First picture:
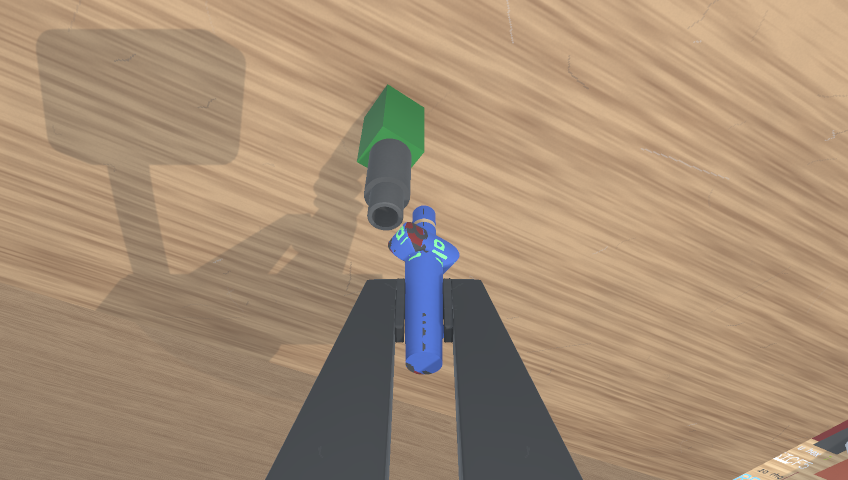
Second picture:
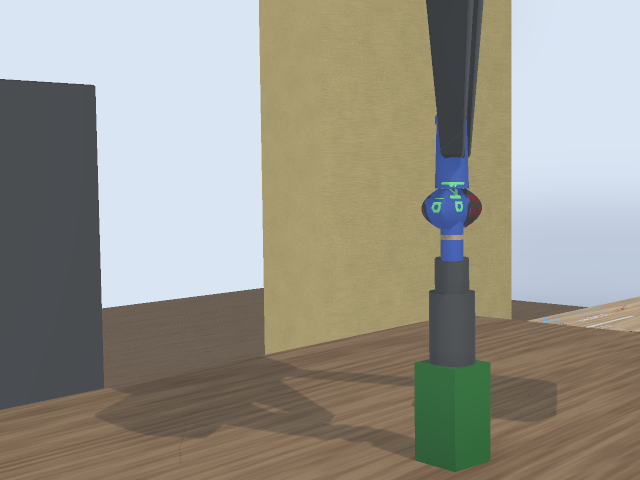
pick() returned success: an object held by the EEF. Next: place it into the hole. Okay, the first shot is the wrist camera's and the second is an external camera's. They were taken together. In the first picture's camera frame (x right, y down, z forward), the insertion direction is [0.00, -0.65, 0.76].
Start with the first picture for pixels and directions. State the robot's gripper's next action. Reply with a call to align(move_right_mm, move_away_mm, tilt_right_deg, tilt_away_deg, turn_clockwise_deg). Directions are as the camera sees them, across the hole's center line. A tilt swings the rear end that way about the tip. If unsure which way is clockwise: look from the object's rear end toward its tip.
align(-12.5, 2.1, 0, 0, 0)
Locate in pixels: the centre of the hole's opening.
[385, 217]
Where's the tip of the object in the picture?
[423, 214]
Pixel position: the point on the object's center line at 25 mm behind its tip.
[423, 267]
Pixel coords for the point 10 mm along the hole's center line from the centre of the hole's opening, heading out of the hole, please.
[383, 237]
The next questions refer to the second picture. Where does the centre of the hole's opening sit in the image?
[451, 257]
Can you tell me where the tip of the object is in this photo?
[452, 260]
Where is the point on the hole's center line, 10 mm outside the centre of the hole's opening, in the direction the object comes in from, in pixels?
[451, 228]
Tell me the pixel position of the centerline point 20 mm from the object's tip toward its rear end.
[451, 199]
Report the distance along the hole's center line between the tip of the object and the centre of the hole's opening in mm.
0.1 mm
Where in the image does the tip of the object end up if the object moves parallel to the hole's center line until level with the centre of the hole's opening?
[452, 260]
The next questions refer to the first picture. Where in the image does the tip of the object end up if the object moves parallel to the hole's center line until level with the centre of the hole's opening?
[423, 213]
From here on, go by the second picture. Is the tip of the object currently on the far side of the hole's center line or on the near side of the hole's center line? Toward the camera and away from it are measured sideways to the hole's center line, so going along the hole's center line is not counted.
Near side
